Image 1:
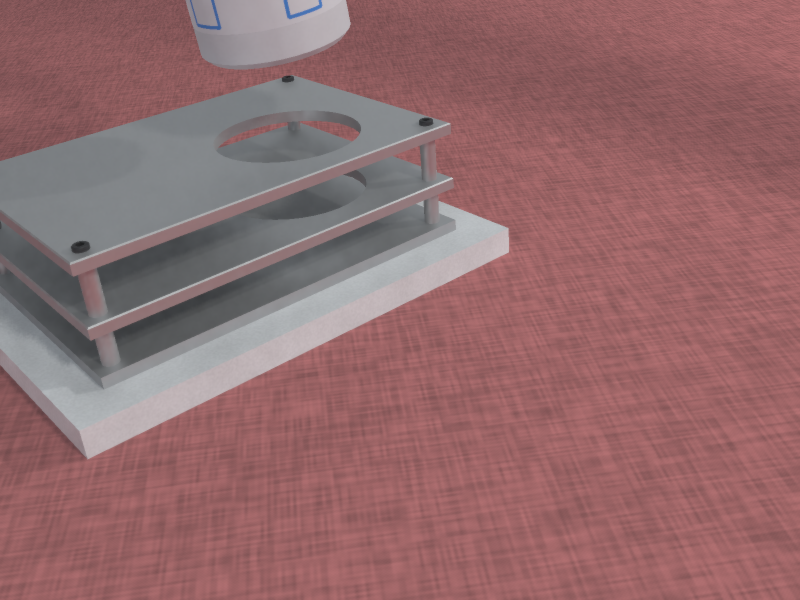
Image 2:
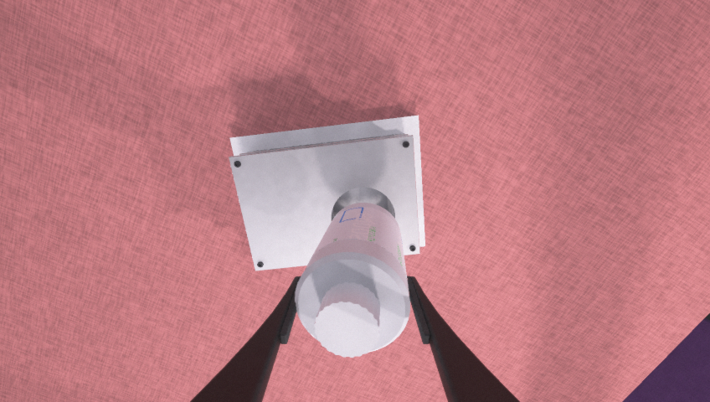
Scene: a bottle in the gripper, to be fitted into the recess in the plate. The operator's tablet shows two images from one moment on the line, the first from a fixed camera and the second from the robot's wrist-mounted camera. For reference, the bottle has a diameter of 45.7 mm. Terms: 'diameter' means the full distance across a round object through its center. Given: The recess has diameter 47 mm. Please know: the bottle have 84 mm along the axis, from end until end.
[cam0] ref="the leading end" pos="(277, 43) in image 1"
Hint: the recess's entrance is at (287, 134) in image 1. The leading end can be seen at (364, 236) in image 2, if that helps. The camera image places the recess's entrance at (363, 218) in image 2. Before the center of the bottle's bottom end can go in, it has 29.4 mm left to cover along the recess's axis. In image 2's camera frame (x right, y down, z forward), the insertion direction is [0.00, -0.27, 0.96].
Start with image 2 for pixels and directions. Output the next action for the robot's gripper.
Swing the bottle's rear end 6° to the right, pivoting on its leading end. Move the bottle 1.7 mm toward the viewer. Then push it straight in.
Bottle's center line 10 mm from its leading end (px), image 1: (269, 10)
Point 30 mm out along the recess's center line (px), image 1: (274, 40)
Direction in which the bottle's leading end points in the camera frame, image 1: [0.16, 0.83, 0.53]
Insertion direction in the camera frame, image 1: [0.07, 0.87, 0.49]
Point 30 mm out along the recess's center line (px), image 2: (364, 234)
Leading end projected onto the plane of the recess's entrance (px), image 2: (363, 220)
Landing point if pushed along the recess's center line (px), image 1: (290, 136)
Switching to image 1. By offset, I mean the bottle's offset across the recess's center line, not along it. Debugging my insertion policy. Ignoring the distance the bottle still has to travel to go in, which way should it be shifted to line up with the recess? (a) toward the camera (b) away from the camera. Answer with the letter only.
b
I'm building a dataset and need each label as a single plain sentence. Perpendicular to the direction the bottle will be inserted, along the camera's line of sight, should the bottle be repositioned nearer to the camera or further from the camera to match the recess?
It should be repositioned further from the camera.
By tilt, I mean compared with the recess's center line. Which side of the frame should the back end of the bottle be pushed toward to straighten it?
Right
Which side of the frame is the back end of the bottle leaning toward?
Left
